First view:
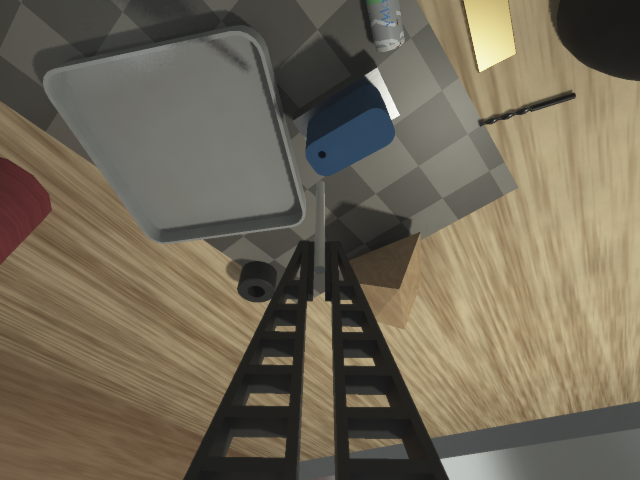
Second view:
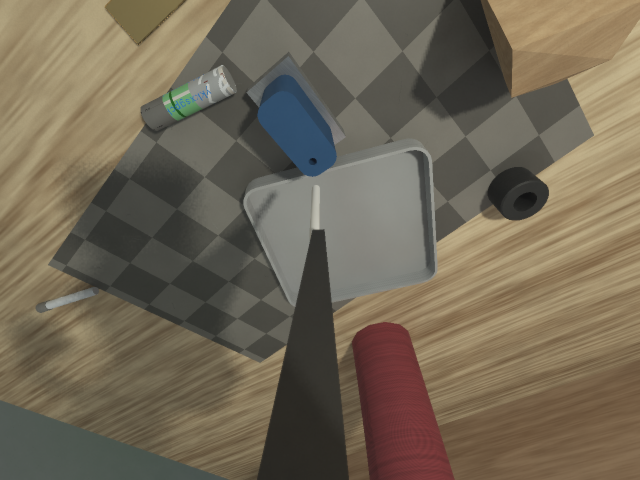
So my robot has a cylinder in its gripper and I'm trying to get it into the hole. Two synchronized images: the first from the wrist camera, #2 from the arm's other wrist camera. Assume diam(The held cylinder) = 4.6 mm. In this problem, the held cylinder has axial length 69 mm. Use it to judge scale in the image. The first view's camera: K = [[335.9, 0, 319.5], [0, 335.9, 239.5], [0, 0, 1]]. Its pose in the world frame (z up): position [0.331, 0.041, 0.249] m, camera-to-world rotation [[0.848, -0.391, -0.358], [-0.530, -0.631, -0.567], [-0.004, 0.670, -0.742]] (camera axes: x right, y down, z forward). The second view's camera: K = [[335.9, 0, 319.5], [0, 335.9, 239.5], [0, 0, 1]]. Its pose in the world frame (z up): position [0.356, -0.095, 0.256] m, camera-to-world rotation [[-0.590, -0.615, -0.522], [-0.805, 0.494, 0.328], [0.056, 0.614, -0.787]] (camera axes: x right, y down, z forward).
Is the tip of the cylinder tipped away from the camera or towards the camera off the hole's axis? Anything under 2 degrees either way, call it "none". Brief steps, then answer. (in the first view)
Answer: If it were straight, the cylinder would be seen about 33° from end-on
It's seen about 29° from end-on
Its tail end leans 33 - 29 = 4° towards the camera, so its tip points away from the camera
So: Away
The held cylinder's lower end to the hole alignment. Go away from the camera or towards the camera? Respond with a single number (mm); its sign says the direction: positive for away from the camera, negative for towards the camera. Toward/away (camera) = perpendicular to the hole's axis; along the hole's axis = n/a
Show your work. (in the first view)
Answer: The first view: tip at [320, 184], hole at [321, 154]
The second view: tip at [315, 188], hole at [312, 161]
Let g be the gap along the axis, d the offset away from the first view's camera, and s the offset to the right in the first view
s ≈ -0.7 mm
In the first view it looks 15.8 mm out along the axis: 0.47 g + 0.88 d = 15.8
In the second view it looks 0.4 mm across the axis (right is positive): 1.0 d = 0.4
Solving: g = 32.9 mm, d = 0.4 mm
So: -0.4
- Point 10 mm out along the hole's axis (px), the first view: [321, 162]
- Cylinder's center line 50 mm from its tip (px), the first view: [319, 240]
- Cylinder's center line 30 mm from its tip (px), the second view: [314, 219]
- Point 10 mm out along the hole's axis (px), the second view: [313, 169]
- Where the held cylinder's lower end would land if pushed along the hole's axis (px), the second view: [313, 162]
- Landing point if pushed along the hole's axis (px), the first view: [320, 155]
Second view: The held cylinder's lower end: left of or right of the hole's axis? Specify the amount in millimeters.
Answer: Right, 0.4 mm
